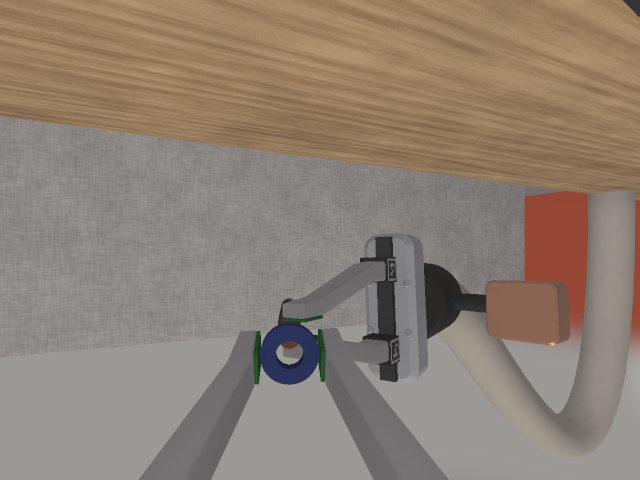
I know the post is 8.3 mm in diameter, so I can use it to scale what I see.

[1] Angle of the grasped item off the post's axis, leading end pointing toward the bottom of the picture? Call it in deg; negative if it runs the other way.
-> -4
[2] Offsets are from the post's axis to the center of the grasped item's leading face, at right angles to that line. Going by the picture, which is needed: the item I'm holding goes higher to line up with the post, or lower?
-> higher
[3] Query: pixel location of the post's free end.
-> (289, 339)
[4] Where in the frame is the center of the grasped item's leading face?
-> (289, 350)
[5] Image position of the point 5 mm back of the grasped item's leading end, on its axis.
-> (289, 354)
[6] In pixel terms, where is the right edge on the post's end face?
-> (298, 338)
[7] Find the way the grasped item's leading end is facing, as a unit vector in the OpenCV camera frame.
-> [-0.07, 0.02, 1.00]
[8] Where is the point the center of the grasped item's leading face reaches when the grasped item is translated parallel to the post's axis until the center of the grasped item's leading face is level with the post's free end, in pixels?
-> (289, 348)
